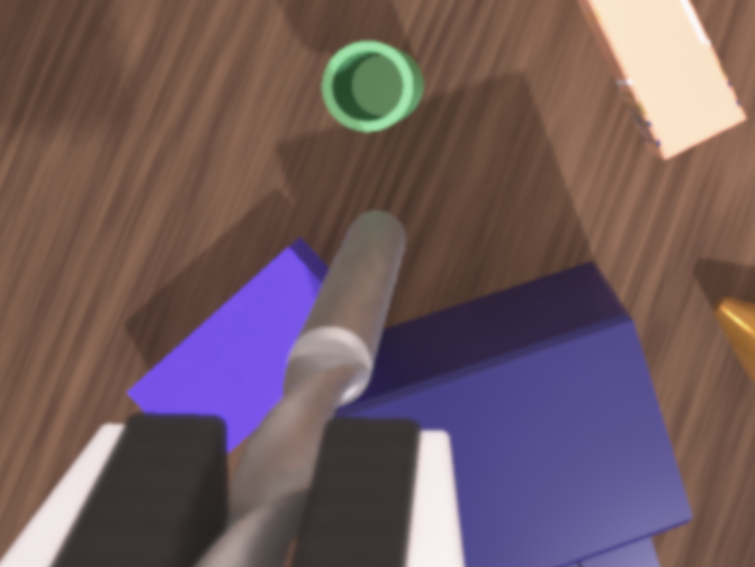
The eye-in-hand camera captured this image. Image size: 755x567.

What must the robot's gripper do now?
Tilt the grasped bit's back end 8 deg up in the image, pivoting on its leading end. Move the grasped bit 2.3 mm left and 22.5 mm up in the image. Then push it straight in.
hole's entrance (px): (367, 86)
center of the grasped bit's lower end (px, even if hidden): (377, 237)
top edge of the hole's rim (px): (368, 51)
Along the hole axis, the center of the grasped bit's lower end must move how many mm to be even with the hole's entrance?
Can't tell exactly from nearly end-on: roughly 0 to 16 mm. A look from the side would help.
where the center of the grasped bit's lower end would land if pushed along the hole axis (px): (381, 229)
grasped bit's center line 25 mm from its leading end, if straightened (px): (357, 268)
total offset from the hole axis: 22.6 mm
